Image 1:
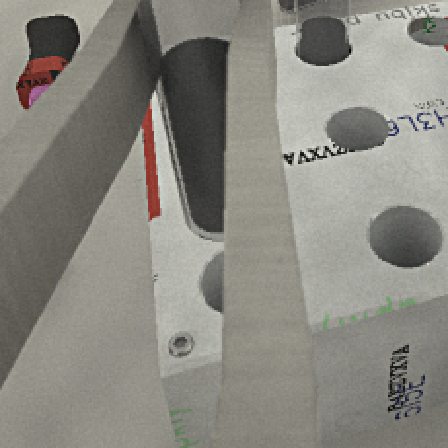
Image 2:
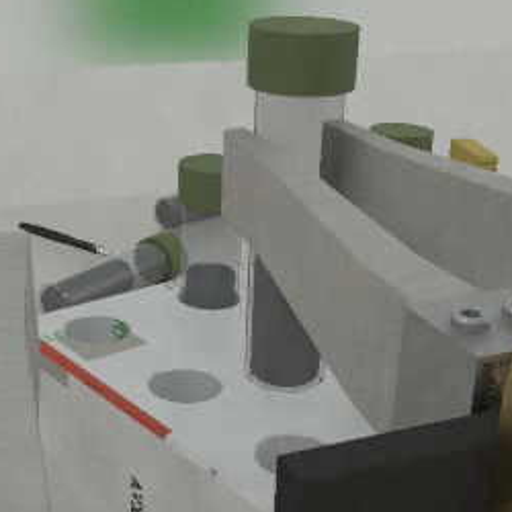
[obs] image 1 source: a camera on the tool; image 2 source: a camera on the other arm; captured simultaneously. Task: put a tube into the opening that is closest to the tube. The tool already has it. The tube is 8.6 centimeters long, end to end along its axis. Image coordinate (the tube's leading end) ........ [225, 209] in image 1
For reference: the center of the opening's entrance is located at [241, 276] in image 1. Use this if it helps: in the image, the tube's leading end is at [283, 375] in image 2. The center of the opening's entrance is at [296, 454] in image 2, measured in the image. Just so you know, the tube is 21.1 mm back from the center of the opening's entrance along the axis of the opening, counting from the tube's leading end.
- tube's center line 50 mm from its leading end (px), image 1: [198, 52]
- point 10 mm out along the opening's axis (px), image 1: [238, 252]
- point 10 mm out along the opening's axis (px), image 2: [299, 420]
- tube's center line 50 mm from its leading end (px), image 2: [294, 184]
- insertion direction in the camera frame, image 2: [-0.04, 0.93, 0.36]
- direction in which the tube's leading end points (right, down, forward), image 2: [-0.02, 0.92, 0.38]
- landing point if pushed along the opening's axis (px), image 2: [278, 448]
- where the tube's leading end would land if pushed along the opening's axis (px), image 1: [232, 263]
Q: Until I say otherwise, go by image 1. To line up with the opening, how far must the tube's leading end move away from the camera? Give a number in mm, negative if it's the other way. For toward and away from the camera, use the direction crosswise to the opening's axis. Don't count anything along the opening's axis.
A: -4.9
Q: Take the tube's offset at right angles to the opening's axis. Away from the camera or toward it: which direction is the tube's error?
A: Away from the camera.
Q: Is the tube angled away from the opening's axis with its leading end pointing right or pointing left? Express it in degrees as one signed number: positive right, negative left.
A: +1.4
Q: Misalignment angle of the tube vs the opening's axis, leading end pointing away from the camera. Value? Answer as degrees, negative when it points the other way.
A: +0.3
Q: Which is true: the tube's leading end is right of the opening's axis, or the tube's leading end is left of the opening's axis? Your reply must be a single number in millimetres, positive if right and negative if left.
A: -1.8
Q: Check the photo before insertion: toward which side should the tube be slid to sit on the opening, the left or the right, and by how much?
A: The right, 1.8 mm
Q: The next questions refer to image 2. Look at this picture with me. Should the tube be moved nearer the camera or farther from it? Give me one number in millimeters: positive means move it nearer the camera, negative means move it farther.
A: +2.3 mm
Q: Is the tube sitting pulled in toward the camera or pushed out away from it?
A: Pushed out away from the camera, 2.3 mm.
